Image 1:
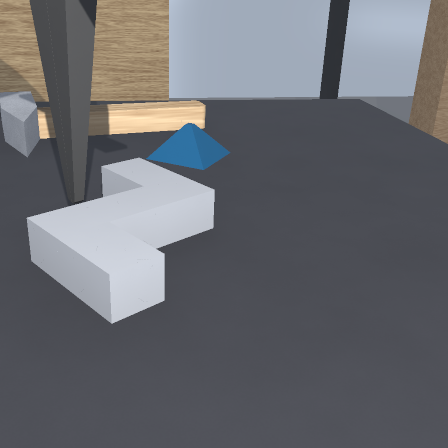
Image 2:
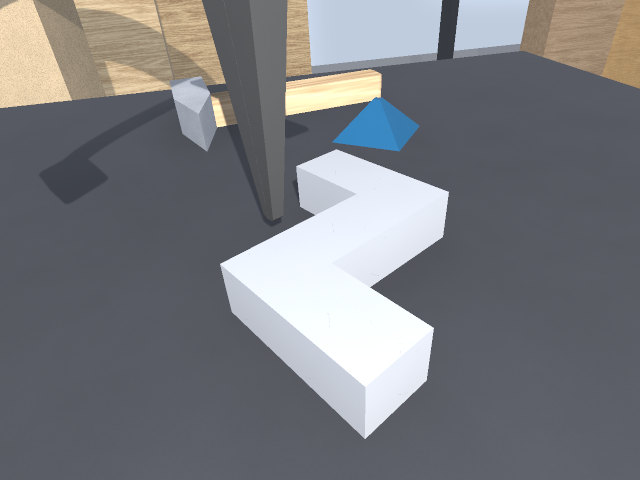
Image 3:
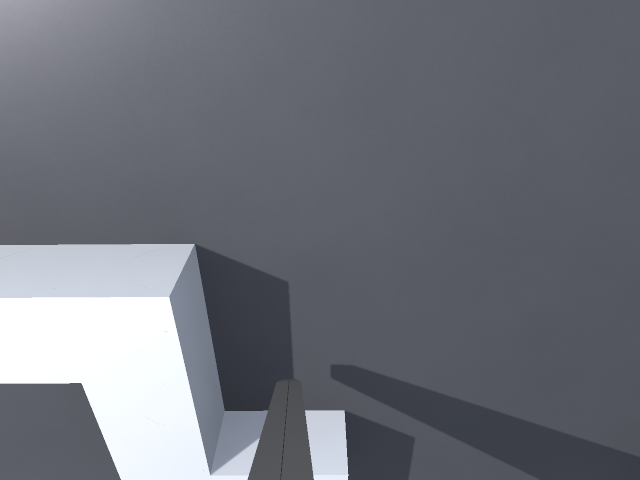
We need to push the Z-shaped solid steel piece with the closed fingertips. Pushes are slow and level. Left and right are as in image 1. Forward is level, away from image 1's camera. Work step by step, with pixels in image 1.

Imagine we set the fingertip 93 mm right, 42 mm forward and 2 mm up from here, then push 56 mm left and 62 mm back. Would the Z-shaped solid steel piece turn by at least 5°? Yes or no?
Center of mass: (128, 223)
Path: (235, 180) to (134, 215)
The line of the push goes through the center of mass.
That leaves almost no lever to turn it.
Answer: No
